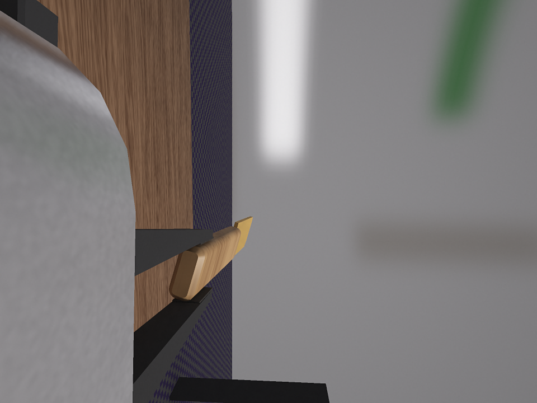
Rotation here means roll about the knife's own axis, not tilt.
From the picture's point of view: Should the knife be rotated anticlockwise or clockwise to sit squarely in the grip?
anticlockwise
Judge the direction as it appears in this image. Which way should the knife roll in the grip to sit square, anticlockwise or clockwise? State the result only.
anticlockwise
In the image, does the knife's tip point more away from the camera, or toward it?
away
